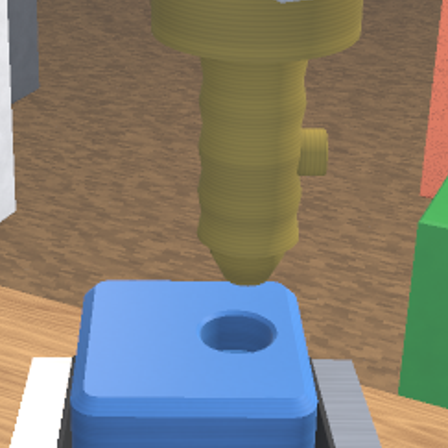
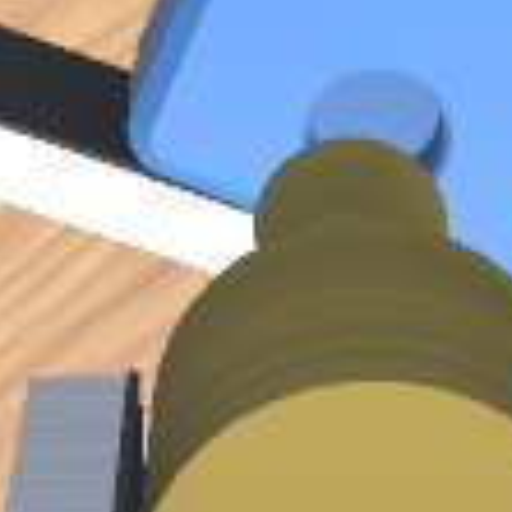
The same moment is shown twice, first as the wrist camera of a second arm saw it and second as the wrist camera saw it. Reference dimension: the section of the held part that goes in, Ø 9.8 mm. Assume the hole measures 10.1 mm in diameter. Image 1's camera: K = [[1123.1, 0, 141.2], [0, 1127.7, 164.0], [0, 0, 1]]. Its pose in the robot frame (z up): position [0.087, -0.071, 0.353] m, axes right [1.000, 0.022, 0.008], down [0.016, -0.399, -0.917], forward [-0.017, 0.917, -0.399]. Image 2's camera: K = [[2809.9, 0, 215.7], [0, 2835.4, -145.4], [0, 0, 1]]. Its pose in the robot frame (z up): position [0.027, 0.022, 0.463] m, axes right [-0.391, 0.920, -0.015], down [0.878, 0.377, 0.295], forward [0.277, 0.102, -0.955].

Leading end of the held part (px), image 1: (246, 274)
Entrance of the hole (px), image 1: (236, 331)
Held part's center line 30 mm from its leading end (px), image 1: (253, 59)
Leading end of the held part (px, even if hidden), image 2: (348, 192)
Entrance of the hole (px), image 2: (377, 138)
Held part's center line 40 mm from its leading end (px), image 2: (366, 470)
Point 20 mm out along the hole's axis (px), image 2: (390, 252)
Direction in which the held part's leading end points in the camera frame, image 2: [0.02, -0.28, 0.96]
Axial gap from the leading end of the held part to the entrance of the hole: 10.1 mm
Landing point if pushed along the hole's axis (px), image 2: (343, 137)
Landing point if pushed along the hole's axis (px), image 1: (244, 340)
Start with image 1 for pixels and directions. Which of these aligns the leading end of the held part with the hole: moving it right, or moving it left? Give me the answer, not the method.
Left
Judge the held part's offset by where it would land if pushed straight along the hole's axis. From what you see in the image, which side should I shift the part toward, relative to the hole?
The left
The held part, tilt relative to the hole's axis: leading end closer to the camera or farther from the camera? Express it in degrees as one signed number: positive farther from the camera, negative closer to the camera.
+1
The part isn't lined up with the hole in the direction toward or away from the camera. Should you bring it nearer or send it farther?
Farther
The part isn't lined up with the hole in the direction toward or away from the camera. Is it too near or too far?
Too near
